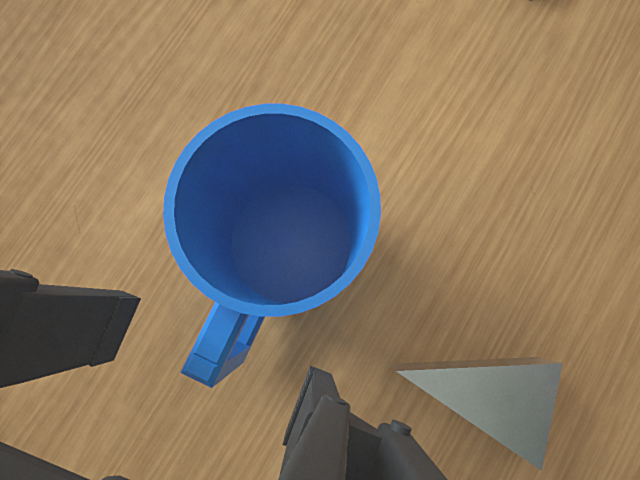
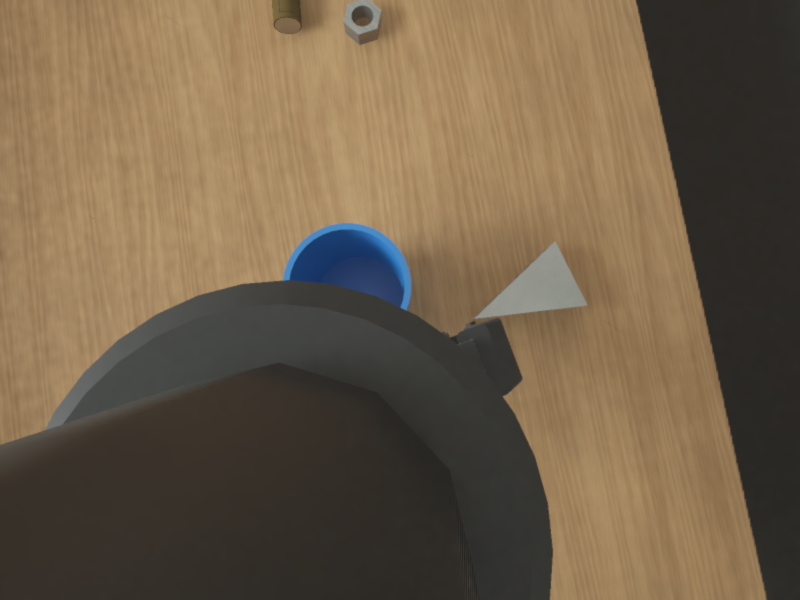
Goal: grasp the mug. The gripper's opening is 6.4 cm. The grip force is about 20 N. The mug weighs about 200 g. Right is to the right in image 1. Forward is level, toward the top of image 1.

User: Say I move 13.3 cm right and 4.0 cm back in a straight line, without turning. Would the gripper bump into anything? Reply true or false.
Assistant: true
